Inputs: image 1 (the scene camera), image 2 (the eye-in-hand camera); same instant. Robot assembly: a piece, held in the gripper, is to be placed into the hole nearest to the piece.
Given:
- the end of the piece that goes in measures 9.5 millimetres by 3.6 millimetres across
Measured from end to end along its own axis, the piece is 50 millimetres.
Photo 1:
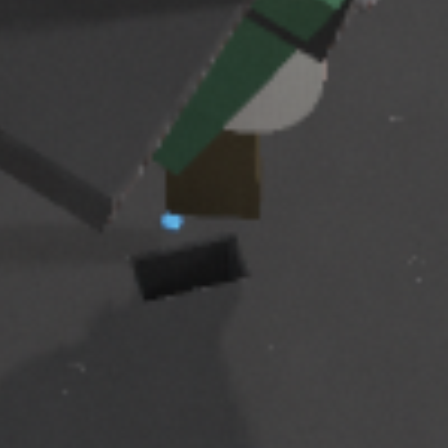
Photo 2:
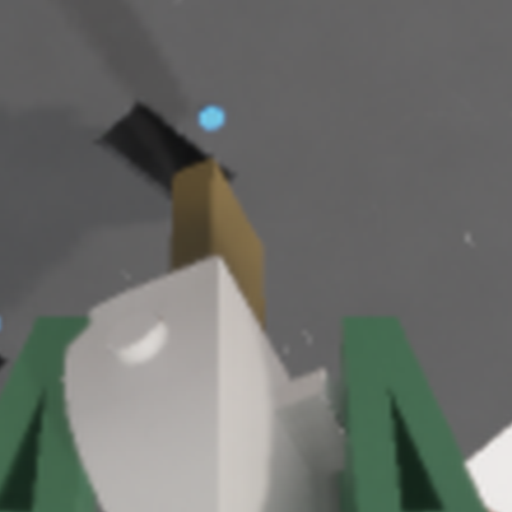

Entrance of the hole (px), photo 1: (187, 267)
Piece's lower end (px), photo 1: (214, 202)
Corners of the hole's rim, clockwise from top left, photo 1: (130, 259), (230, 235), (245, 275), (144, 299)
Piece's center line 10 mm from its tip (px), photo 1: (212, 152)
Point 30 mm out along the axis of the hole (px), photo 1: (194, 104)
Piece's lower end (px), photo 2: (218, 207)
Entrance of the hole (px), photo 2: (166, 158)
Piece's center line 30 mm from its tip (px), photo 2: (218, 419)
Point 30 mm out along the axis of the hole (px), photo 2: (181, 360)
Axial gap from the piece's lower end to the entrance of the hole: 0.007 m
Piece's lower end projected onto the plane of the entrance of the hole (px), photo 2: (213, 163)
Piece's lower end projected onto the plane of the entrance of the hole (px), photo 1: (212, 241)
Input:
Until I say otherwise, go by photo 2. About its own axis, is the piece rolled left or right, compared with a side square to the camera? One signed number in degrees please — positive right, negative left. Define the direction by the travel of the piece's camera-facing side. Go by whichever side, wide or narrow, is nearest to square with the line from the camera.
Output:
-26
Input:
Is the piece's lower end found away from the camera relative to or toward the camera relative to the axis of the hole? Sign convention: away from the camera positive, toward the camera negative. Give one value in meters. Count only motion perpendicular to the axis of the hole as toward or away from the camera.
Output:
0.001
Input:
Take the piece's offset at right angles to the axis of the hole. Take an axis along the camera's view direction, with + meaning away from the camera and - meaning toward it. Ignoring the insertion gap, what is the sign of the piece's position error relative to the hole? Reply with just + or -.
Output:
+
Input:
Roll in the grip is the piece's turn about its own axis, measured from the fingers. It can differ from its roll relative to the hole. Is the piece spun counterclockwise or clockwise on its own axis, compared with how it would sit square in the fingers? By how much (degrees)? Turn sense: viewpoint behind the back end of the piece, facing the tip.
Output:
Counterclockwise, 26°
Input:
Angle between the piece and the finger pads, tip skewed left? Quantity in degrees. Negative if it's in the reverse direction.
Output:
0
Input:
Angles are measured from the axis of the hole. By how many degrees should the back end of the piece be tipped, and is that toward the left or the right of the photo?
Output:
3°, toward the right.
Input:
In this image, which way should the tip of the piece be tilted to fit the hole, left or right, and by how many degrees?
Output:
Left, 3 degrees
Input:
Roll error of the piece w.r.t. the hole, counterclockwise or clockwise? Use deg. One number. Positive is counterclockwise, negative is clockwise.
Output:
-21
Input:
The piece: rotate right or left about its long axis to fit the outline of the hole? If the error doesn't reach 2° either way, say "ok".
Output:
Left
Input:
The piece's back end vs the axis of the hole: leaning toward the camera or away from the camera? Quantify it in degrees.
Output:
Toward, 1°
